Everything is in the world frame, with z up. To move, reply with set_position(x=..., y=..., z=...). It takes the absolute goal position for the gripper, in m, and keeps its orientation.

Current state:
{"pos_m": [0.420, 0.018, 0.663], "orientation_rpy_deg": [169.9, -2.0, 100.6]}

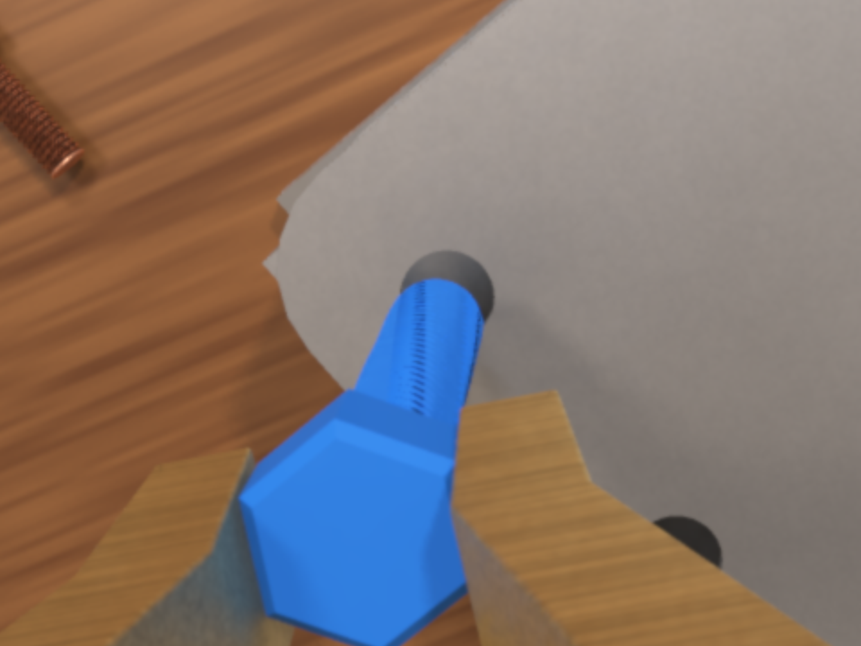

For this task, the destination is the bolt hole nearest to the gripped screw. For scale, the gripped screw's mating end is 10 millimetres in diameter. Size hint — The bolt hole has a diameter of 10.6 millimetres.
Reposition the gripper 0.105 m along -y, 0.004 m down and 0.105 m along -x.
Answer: set_position(x=0.315, y=-0.087, z=0.659)
